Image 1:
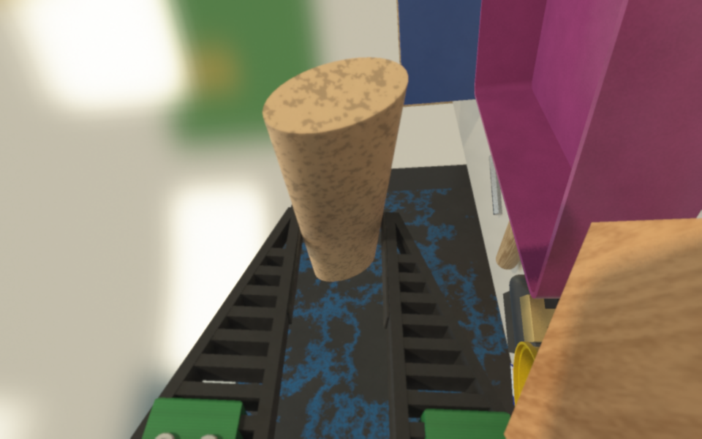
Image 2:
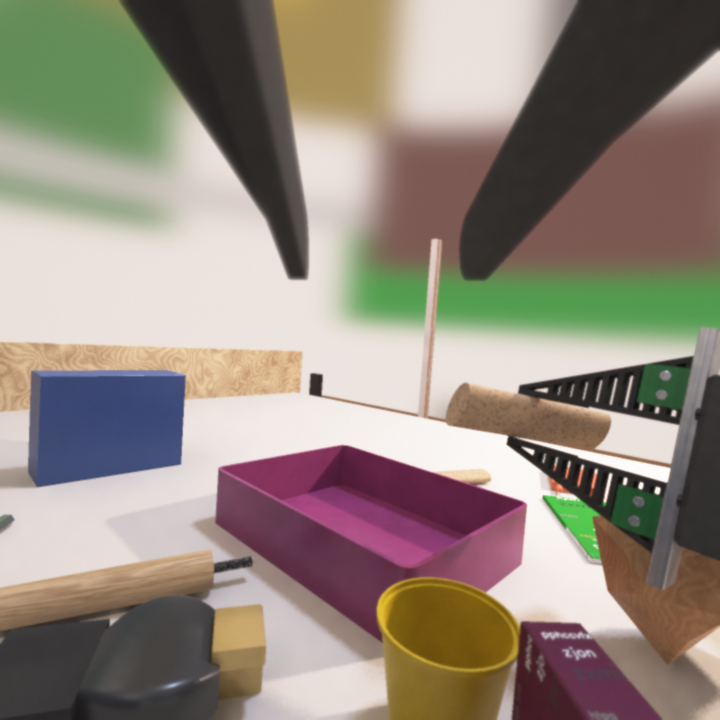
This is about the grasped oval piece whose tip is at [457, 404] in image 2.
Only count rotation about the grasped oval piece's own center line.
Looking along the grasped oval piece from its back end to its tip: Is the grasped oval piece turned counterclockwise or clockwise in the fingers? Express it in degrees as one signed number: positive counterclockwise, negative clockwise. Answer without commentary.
24

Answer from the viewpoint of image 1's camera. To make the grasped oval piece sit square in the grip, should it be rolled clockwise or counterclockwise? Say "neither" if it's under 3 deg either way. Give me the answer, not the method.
Clockwise
